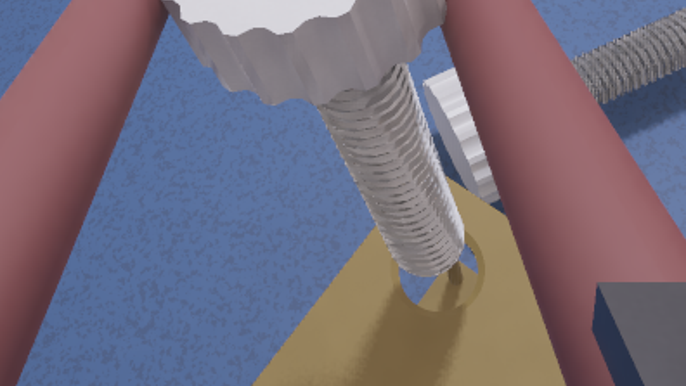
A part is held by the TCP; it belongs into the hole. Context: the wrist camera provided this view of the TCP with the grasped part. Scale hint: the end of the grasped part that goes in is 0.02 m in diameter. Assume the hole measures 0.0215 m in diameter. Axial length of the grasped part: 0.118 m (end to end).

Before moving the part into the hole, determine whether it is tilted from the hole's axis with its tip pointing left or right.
Right

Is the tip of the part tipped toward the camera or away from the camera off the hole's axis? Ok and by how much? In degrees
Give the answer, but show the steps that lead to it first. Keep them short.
Tip at (426, 239)
50 mm back along its center line: (382, 135)
If it were straight, that would be at (393, 140)
The difference has a component of 8.3 px away from the camera
At about 4.26 px/mm, that's 8.3 / 4.26 = 1.9 mm
Its tail end leans asin(1.9 / 50) = 2° that way, so its tip points toward the camera
Final answer: Toward, 2°

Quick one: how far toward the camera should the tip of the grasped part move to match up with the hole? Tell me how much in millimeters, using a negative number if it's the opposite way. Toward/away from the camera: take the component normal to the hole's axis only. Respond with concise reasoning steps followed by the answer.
Tip at (426, 239), hole at (437, 267)
Gap along the axis ≈ 20.8 mm
Pushed straight in, it lands at (437, 271)
Its miss has a component of 3.7 px toward the camera
Scale that way ≈ 3.82 px/mm
Offset = 3.7 / 3.82 = 1.0 mm
Final answer: -1.0

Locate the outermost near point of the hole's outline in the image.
(450, 307)

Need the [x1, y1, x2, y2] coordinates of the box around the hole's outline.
[397, 228, 477, 309]

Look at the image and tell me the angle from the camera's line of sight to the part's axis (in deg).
26°
